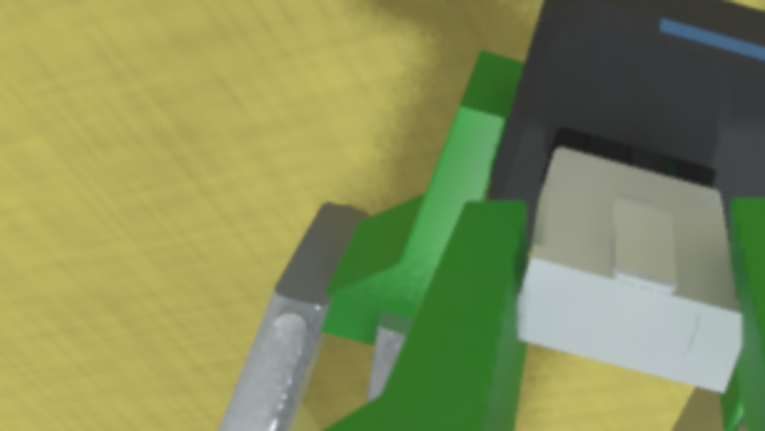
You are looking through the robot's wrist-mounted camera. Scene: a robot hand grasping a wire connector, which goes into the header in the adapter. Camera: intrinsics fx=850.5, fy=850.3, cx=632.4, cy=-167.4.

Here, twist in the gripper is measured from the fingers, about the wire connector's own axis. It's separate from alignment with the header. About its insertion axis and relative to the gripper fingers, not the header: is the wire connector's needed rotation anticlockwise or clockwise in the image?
anticlockwise
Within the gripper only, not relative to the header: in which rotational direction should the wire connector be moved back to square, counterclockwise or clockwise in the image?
Counterclockwise
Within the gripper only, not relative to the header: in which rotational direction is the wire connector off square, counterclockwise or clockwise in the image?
Clockwise
